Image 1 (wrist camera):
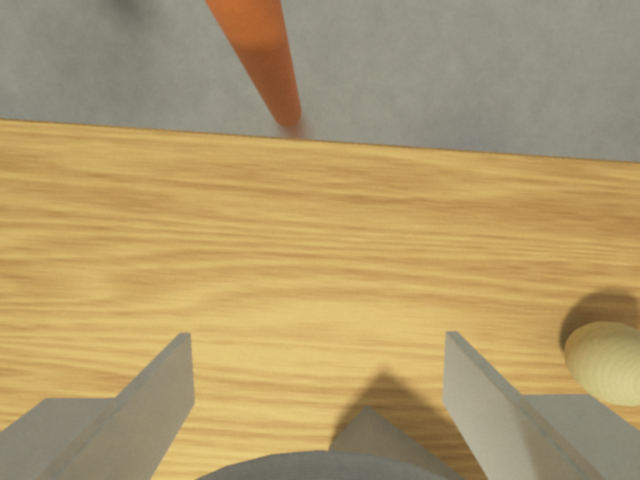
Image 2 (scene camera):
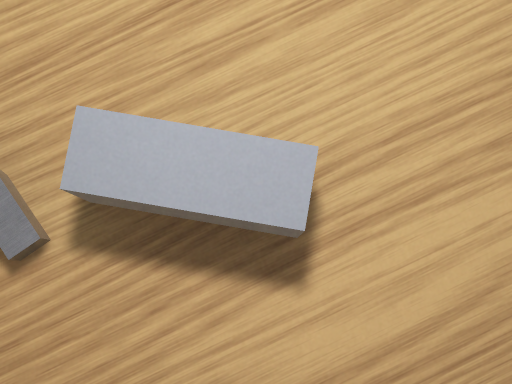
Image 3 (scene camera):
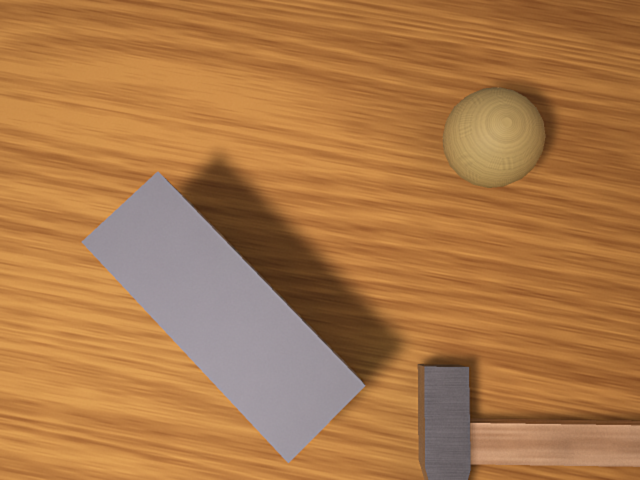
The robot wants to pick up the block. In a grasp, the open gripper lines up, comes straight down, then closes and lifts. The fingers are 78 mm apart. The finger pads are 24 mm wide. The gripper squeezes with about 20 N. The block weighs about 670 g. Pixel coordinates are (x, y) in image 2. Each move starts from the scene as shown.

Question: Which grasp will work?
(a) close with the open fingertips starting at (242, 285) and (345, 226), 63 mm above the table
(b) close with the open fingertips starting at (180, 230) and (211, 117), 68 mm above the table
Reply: (b)
